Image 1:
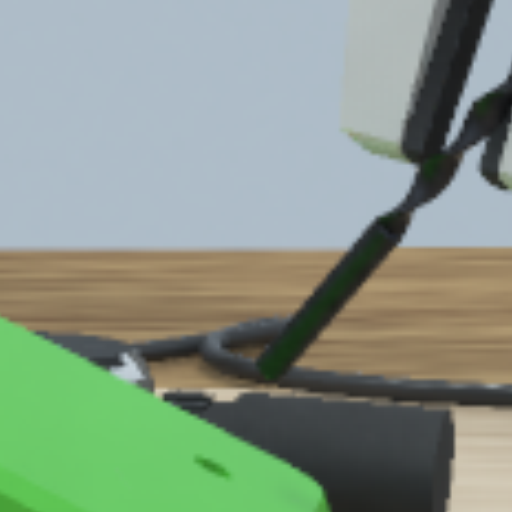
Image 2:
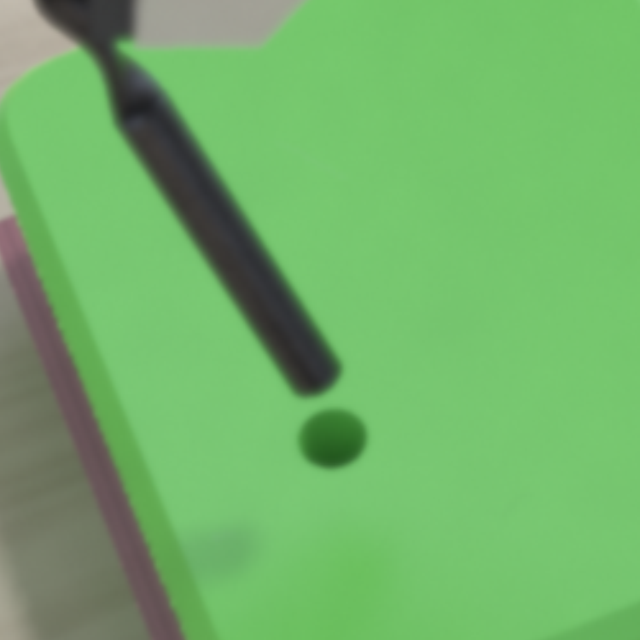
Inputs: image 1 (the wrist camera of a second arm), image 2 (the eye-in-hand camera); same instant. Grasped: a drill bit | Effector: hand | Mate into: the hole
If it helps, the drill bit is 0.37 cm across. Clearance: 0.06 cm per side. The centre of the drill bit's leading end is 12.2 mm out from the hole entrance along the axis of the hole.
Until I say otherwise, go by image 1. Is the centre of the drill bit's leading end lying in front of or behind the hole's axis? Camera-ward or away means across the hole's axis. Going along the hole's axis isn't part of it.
Behind
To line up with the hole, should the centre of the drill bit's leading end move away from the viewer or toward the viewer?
Toward
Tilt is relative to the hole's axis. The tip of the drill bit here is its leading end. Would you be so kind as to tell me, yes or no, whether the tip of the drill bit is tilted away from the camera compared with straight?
Yes
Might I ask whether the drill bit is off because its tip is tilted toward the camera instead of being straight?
No
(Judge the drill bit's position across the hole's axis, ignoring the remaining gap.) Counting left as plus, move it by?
0.6 mm
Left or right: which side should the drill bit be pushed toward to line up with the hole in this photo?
left
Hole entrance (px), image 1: (213, 467)
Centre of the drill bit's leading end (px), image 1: (268, 370)
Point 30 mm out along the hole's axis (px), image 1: (332, 230)
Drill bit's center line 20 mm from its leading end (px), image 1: (369, 251)
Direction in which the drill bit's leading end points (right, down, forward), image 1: [-0.51, 0.68, 0.52]
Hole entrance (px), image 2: (332, 438)
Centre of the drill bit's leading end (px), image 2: (319, 380)
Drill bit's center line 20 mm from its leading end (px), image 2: (169, 153)
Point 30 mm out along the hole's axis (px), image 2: (272, 181)
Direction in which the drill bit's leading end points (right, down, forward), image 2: [0.51, 0.69, 0.51]
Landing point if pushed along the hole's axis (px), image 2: (340, 474)
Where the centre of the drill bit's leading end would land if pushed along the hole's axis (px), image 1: (220, 465)
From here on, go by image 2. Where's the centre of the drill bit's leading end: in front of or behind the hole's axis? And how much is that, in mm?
2.9 mm in front
